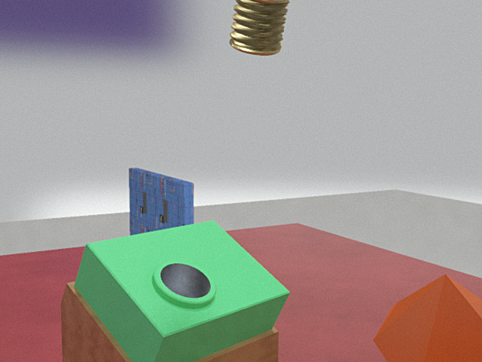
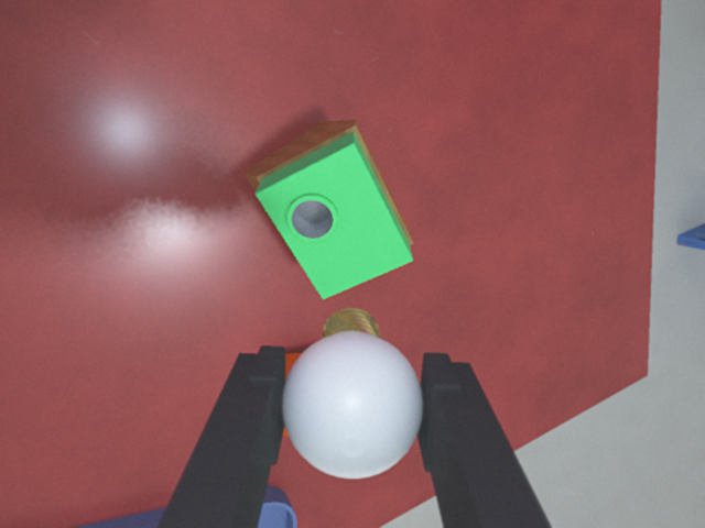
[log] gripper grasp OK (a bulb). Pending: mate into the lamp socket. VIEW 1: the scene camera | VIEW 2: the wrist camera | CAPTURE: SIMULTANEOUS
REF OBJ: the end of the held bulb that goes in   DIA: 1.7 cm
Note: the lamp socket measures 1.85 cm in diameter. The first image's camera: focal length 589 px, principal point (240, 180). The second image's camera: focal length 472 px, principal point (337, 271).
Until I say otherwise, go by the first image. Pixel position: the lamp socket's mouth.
(185, 280)
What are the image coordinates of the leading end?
(254, 47)
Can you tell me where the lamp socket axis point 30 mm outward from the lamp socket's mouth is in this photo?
(213, 210)
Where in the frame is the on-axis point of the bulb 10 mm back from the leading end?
(259, 15)
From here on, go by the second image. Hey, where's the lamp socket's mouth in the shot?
(312, 219)
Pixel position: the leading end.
(351, 332)
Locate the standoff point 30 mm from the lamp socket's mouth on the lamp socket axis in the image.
(307, 251)
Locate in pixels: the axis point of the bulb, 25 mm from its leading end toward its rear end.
(351, 376)
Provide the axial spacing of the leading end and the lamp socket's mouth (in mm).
81.4
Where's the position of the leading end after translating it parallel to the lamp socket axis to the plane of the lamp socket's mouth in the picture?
(349, 220)
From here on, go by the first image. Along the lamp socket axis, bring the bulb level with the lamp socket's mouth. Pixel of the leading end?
(178, 250)
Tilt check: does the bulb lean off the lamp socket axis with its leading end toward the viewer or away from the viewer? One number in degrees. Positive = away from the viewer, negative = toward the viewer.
5
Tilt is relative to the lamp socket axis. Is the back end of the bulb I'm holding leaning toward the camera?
Yes.
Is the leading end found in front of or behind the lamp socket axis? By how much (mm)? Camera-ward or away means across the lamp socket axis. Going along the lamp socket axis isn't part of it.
15.5 mm behind
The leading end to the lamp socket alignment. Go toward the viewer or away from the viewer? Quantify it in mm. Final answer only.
15.5 mm toward
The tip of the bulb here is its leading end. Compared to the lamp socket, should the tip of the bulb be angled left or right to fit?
Left.
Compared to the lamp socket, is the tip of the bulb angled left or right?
Right.
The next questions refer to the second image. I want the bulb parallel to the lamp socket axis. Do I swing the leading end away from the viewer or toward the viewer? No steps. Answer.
Toward
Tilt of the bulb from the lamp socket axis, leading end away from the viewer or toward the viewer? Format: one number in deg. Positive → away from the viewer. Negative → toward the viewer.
12
